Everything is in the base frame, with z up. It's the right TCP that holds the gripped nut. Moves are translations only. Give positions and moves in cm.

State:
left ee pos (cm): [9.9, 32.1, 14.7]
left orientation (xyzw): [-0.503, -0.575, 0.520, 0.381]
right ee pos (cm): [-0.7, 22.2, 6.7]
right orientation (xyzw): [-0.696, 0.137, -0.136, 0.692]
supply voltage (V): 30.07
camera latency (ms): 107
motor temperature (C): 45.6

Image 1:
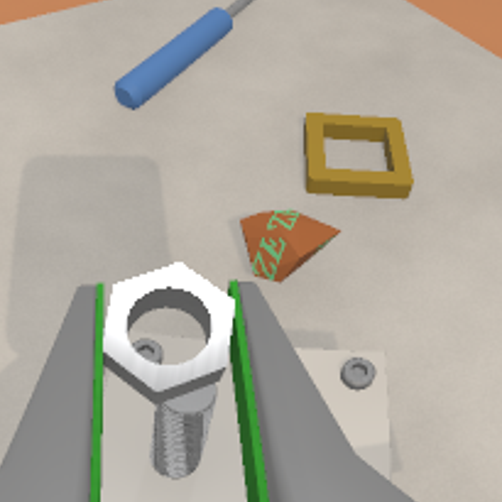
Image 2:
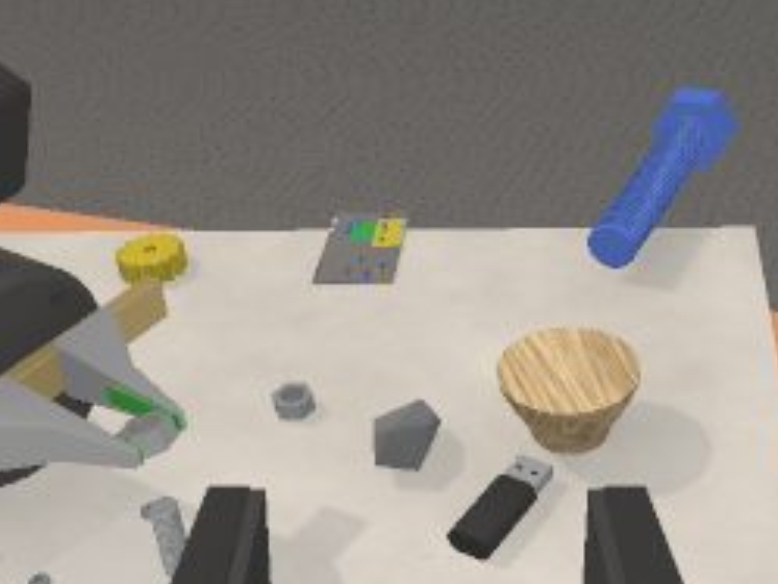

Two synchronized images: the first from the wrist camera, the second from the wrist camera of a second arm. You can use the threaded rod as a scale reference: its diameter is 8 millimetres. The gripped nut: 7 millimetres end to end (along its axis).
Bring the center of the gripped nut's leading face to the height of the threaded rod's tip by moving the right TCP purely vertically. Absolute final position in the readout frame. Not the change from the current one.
[-0.7, 22.2, 5.0]
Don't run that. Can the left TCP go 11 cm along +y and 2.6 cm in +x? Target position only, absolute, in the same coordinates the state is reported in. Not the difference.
[12.5, 43.1, 14.7]
